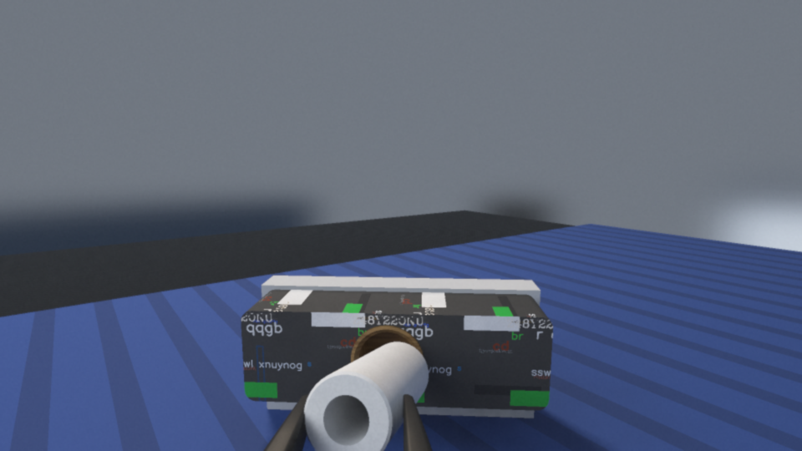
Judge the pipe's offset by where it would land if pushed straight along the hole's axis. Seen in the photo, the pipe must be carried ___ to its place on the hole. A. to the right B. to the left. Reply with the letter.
B
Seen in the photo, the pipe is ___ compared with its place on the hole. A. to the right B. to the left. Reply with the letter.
A
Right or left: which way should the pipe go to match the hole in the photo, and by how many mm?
Left, 5.3 mm
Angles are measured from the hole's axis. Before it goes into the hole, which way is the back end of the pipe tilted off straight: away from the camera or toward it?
The back end is tilted 15° toward the camera.
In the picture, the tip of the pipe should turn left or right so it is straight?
left
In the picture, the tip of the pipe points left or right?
right
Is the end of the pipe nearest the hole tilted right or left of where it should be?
right
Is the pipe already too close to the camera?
Yes
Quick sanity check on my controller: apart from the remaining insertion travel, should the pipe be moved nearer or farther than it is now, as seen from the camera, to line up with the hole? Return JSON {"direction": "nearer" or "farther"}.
{"direction": "farther"}
